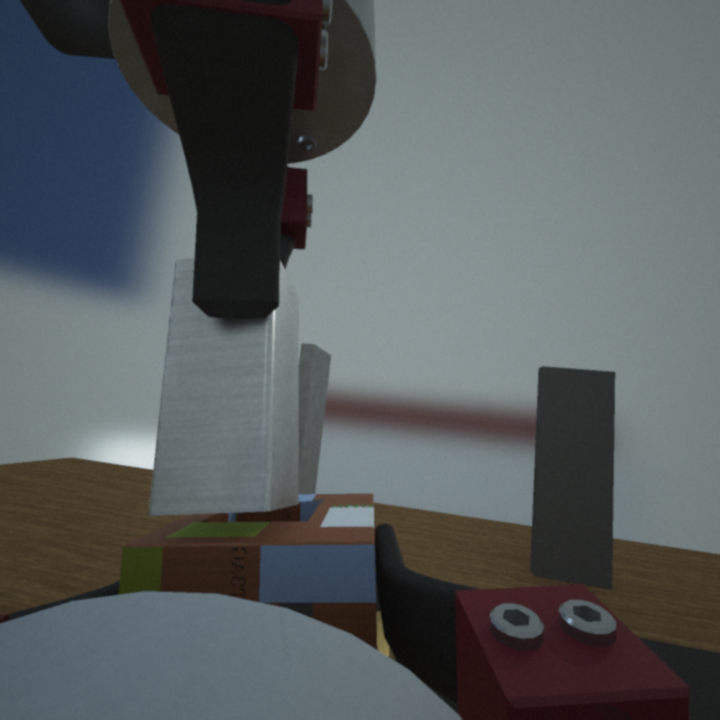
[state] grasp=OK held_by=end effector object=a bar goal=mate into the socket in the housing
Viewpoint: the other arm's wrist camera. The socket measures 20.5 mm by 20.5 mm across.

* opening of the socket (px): x=267, y=510
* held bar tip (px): x=231, y=509
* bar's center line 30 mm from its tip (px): x=239, y=349
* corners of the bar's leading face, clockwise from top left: x=143, y=516, x=204, y=507, x=300, y=503, x=268, y=511
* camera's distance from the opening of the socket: 9.3 cm
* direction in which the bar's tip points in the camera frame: [0.04, 0.95, -0.30]
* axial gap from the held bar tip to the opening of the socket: 3 mm
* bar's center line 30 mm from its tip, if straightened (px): x=236, y=344
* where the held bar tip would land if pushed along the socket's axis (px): x=230, y=528

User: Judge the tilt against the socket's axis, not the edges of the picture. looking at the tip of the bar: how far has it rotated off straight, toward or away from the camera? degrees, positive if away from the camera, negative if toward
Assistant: -8°

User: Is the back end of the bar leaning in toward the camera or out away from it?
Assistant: away

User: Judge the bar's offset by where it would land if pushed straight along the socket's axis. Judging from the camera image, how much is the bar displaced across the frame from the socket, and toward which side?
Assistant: 7 mm toward the left

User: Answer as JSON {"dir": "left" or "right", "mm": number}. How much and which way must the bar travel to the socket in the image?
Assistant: {"dir": "right", "mm": 7}

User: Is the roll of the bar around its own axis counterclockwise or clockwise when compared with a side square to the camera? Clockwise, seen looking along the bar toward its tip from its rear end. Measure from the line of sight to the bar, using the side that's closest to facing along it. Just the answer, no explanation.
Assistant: clockwise

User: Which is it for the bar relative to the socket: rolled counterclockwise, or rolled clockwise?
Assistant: clockwise

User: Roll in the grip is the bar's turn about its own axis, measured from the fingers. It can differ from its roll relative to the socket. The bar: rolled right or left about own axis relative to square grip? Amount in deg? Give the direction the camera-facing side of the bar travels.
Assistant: left, 15°

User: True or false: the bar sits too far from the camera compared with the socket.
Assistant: False

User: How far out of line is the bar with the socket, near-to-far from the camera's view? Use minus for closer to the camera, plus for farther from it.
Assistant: -13 mm
